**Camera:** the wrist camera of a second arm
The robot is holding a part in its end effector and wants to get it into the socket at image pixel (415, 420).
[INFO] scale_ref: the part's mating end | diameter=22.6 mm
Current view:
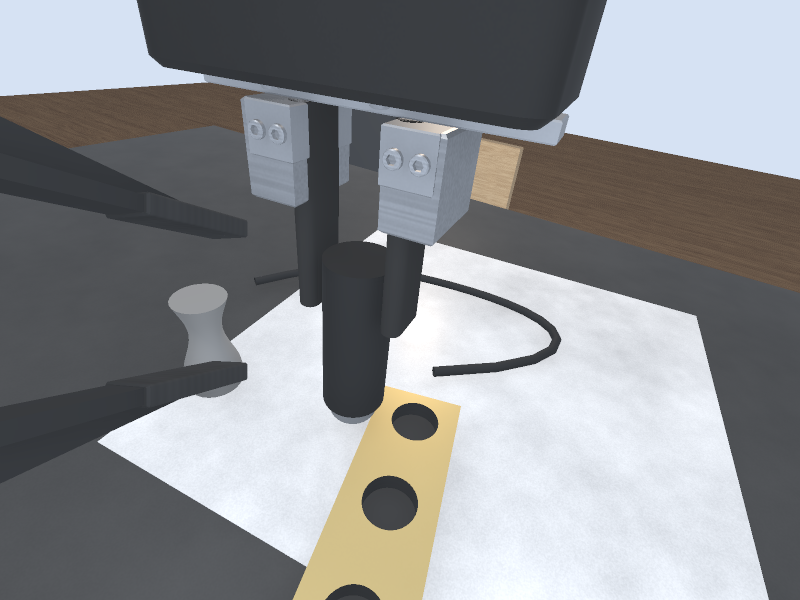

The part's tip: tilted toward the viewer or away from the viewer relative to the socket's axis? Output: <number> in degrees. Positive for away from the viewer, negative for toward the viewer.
0
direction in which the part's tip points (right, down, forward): [-0.10, 0.82, 0.56]
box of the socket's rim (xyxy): [391, 402, 438, 440]
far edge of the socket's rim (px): x=415, y=402
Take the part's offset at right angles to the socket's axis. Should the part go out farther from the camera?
No
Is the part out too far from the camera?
Yes
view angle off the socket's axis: 40°
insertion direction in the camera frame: [-0.09, 0.82, 0.56]
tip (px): x=353, y=406
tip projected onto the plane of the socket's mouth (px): x=352, y=409
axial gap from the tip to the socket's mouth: 2 mm
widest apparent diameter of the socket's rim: 47 px
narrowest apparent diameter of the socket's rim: 37 px
